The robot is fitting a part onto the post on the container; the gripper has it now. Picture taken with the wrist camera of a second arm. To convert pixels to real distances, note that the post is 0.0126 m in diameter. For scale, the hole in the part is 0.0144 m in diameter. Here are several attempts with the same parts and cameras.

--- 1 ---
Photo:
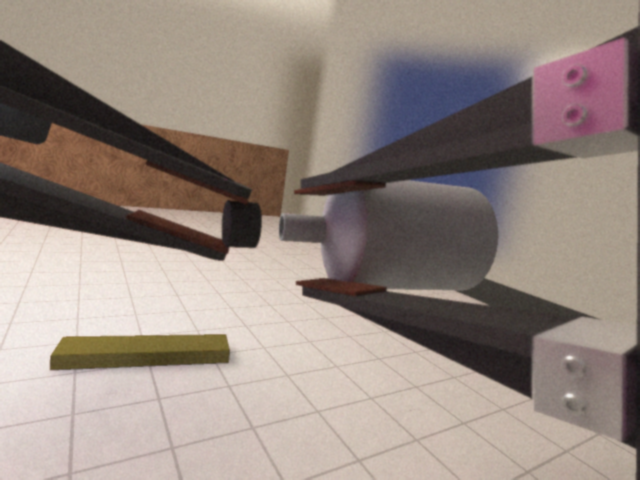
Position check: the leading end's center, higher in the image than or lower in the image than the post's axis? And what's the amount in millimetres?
lower, 0.1 mm
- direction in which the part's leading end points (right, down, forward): [0.90, 0.04, 0.43]

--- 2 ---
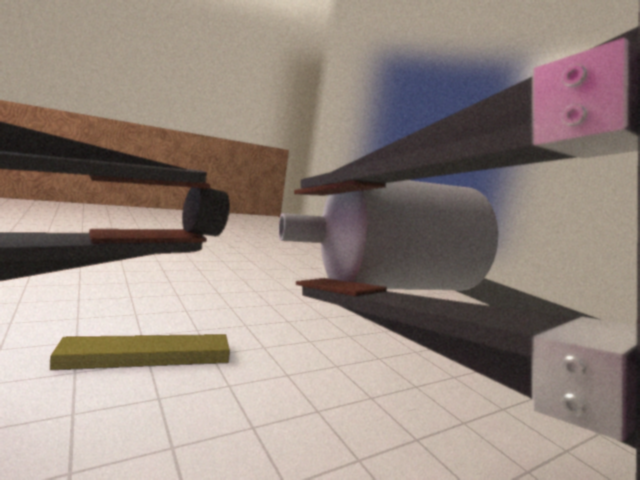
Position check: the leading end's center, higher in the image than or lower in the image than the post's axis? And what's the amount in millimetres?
higher, 3.8 mm
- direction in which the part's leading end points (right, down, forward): [0.78, 0.15, 0.61]

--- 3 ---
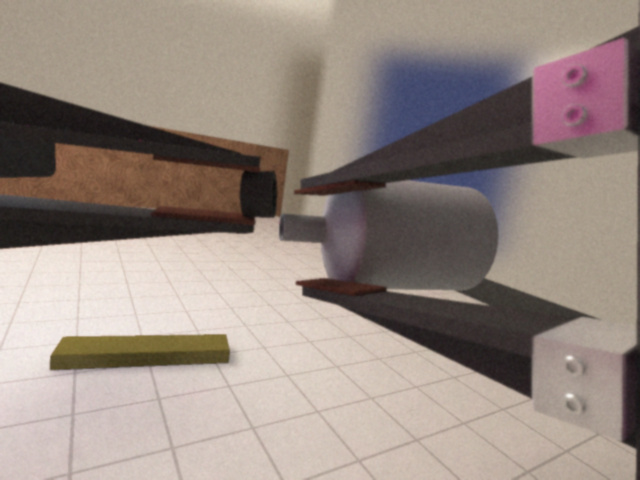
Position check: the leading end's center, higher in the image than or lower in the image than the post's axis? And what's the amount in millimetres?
higher, 14.0 mm
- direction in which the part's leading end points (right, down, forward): [1.00, 0.03, -0.01]

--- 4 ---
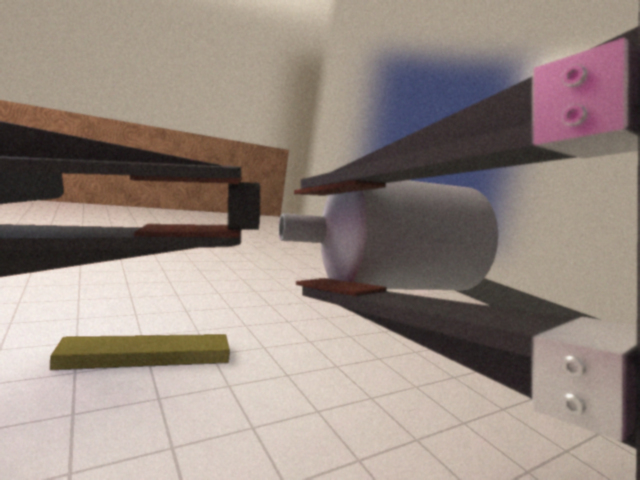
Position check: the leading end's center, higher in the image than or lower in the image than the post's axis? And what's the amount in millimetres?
higher, 8.3 mm
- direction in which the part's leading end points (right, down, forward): [0.98, 0.02, 0.22]

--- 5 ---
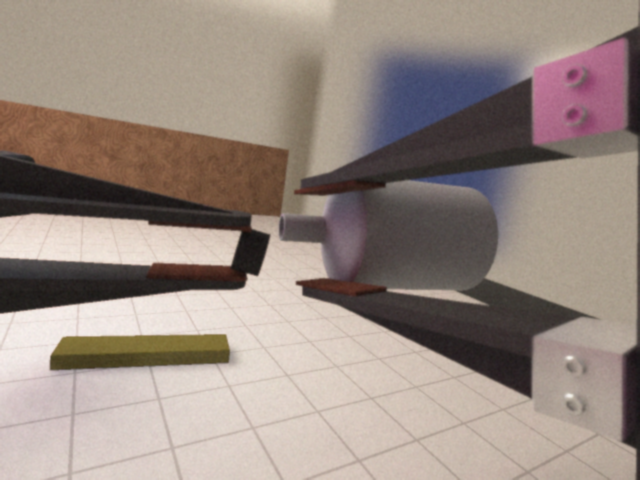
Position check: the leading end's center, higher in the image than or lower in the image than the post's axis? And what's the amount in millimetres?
lower, 13.3 mm
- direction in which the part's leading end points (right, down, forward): [0.94, 0.29, 0.18]

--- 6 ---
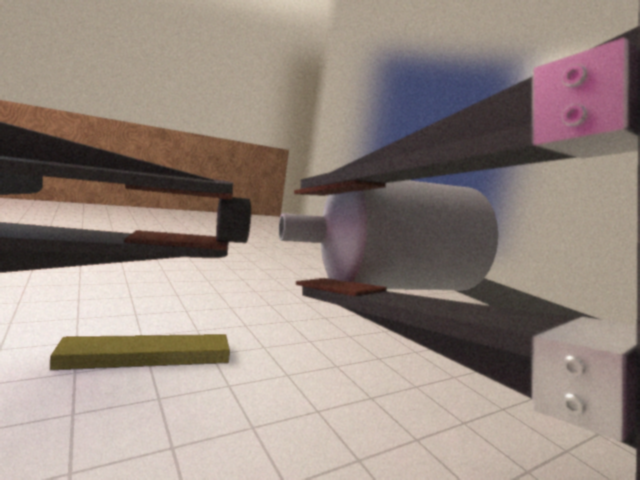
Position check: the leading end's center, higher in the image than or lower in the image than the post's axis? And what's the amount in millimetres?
higher, 1.7 mm
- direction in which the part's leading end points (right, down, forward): [0.94, 0.07, 0.33]
